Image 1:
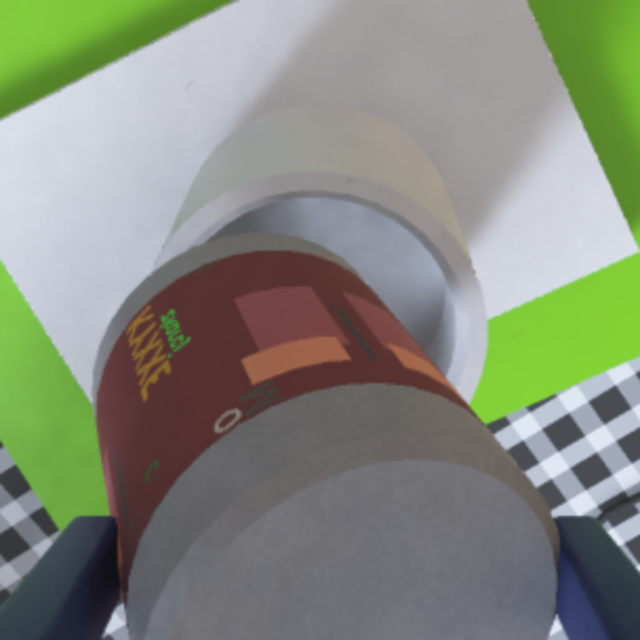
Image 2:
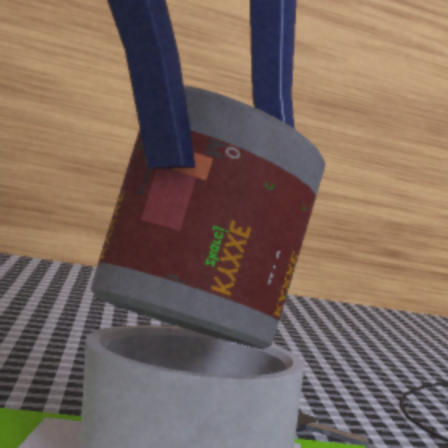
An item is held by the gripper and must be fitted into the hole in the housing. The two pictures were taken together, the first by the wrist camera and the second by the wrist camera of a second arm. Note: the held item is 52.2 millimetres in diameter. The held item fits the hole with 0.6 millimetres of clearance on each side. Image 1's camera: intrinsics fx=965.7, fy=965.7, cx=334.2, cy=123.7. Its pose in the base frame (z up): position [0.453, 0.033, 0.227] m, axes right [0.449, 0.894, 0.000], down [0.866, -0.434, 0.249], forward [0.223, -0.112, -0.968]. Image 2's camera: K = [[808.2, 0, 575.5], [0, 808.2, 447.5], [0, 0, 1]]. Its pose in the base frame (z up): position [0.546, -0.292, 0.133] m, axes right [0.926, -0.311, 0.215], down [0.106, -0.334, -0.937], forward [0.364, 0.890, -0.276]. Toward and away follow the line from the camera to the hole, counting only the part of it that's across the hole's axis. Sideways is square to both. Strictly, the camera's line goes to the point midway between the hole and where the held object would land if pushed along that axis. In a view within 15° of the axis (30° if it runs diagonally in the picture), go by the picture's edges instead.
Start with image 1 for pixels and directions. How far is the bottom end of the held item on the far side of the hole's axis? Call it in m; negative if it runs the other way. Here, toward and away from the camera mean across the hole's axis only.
0.002
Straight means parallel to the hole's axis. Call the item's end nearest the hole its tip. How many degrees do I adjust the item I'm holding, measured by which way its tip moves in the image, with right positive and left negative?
18°
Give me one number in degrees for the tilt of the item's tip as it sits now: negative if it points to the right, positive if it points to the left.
+18°
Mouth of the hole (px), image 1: (313, 337)
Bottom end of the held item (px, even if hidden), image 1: (243, 367)
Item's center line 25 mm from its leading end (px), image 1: (280, 448)
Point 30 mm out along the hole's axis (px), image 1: (309, 427)
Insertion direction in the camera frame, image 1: [0.00, -0.25, 0.97]
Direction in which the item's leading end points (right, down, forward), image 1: [-0.31, -0.26, 0.91]
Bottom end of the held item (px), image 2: (183, 324)
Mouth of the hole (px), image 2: (201, 350)
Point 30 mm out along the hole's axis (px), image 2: (209, 258)
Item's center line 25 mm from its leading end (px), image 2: (206, 247)
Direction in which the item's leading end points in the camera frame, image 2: [-0.27, 0.96, -0.04]
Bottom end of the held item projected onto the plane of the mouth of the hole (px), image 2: (180, 356)
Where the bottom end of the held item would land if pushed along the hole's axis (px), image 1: (248, 341)
